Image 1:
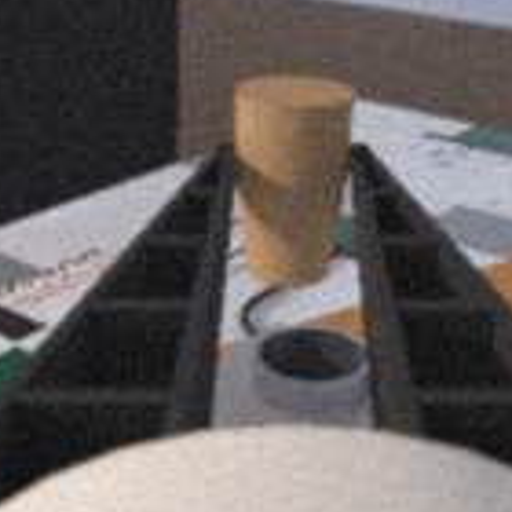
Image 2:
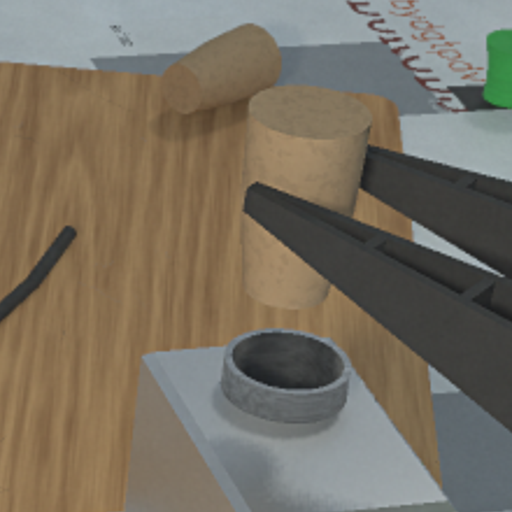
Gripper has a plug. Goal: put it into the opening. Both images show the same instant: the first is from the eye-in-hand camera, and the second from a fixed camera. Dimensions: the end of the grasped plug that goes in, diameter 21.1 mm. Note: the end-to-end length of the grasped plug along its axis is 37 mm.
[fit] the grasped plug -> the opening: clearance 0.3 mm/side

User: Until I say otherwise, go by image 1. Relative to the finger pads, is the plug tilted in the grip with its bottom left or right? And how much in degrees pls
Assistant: 2 deg left
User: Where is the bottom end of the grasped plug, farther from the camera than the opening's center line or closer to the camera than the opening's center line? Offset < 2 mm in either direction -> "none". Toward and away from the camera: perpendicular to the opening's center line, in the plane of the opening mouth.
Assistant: none
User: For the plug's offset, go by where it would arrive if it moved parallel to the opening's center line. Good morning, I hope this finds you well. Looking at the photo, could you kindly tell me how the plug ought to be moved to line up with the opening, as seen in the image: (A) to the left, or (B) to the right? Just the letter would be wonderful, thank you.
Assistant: B
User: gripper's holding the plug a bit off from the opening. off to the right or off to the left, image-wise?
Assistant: to the left
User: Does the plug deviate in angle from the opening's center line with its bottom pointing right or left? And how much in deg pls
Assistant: 0 deg
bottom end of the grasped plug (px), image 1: (287, 270)
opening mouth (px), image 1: (312, 353)
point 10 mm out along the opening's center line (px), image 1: (314, 309)
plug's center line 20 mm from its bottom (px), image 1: (291, 174)
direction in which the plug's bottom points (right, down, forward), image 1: [-0.04, 0.95, 0.31]
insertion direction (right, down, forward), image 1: [-0.04, 0.95, 0.31]
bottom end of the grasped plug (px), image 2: (285, 287)
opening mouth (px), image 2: (287, 360)
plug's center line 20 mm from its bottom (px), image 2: (298, 193)
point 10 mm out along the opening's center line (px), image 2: (294, 315)
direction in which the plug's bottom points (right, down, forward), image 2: [-0.05, 0.85, 0.52]
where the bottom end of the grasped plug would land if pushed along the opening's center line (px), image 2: (273, 372)
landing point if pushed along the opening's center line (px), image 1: (284, 354)
